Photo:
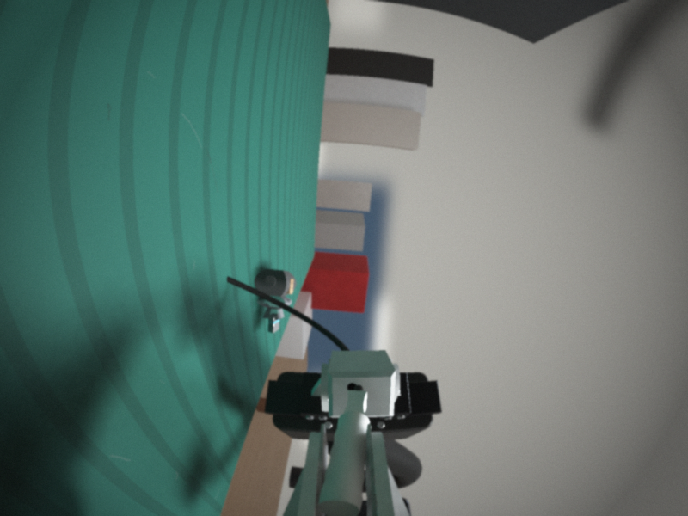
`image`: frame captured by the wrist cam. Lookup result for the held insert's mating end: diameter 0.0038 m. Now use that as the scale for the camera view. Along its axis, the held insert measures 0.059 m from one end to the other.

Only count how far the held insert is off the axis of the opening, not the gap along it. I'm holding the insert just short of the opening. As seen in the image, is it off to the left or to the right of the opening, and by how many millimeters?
To the right, 3 mm
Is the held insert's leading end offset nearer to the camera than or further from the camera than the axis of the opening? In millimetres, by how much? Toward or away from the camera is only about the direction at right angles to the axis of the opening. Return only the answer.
0 mm
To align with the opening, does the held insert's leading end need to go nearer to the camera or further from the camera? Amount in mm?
0 mm
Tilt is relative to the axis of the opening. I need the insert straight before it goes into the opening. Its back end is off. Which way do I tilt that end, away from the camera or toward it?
Toward the camera.
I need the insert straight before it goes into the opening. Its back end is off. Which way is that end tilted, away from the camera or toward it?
Away from the camera.
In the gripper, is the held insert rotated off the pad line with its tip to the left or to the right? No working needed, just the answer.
right
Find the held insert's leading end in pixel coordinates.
(359, 387)
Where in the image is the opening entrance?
(352, 387)
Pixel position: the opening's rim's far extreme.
(352, 392)
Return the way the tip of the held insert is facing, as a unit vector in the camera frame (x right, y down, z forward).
[0.13, -0.11, 0.99]
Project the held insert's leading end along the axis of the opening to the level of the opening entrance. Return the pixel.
(358, 386)
